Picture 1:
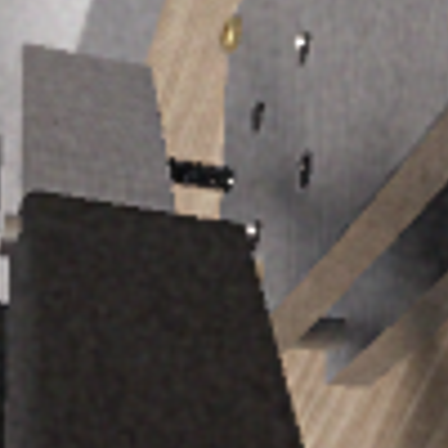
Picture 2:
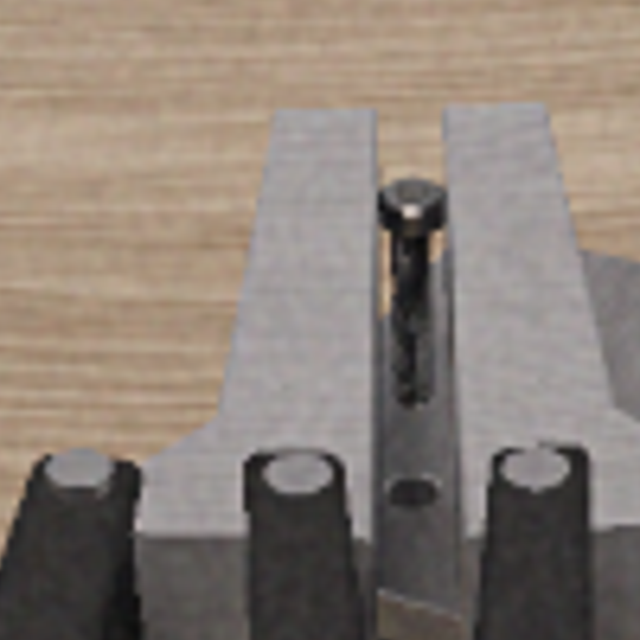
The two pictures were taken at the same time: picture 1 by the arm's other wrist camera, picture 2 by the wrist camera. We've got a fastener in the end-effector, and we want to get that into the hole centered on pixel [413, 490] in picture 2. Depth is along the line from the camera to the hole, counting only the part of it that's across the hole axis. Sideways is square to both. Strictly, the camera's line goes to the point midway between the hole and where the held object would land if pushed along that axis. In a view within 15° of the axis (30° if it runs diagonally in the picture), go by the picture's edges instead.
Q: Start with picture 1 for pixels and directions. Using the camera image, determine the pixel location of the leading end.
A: (230, 180)
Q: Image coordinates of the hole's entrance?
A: (253, 234)
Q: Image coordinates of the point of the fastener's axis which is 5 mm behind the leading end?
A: (195, 175)
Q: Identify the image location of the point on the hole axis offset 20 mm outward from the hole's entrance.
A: (101, 212)
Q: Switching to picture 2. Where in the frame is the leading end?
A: (411, 399)
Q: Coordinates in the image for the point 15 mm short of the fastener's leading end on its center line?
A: (412, 282)
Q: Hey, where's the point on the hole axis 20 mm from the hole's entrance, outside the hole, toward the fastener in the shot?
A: (409, 331)
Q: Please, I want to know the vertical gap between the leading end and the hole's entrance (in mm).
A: 1.7
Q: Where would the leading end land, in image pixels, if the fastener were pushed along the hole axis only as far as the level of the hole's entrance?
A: (412, 411)
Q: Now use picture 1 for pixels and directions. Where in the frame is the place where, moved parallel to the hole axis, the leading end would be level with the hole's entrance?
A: (242, 182)
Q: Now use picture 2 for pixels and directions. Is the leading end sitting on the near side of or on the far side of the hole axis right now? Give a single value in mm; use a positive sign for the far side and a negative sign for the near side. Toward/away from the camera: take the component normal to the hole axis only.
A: 12.4
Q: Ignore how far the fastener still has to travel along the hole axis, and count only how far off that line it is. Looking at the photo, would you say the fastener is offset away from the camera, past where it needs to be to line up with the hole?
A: Yes
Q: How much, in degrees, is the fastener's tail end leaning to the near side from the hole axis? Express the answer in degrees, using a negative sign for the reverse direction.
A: 0
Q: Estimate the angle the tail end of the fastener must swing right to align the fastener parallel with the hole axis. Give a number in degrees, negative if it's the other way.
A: -1
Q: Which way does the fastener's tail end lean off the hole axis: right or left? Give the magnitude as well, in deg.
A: 1 deg right
